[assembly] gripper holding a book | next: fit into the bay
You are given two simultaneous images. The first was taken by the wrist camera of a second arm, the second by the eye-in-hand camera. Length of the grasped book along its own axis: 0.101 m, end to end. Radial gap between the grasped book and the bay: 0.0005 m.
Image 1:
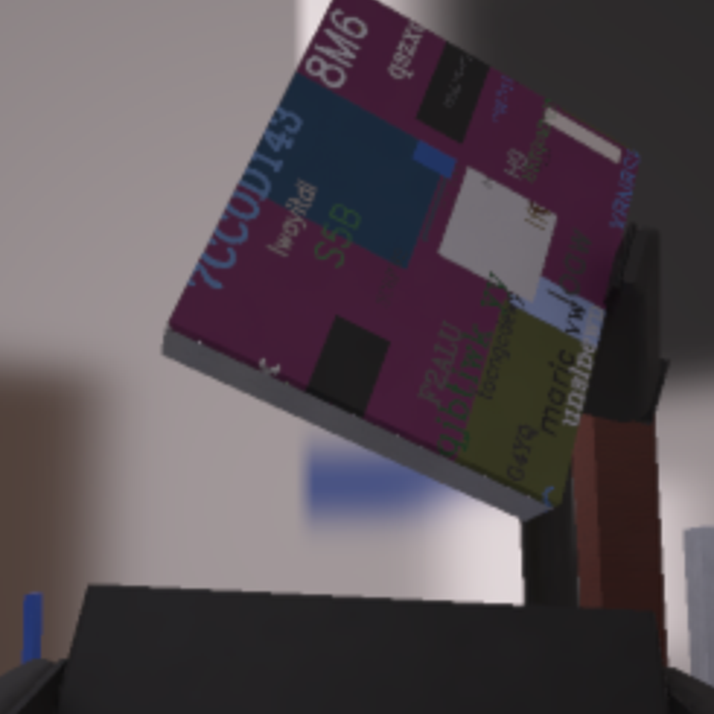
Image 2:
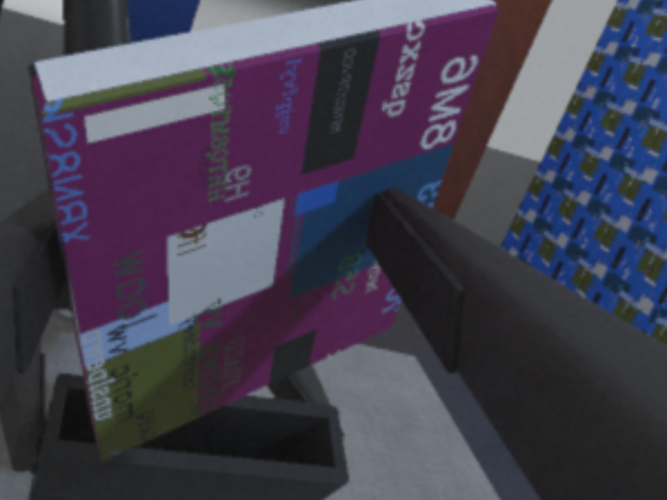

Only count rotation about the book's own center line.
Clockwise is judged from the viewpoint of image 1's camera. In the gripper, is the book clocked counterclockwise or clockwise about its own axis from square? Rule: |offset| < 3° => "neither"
clockwise
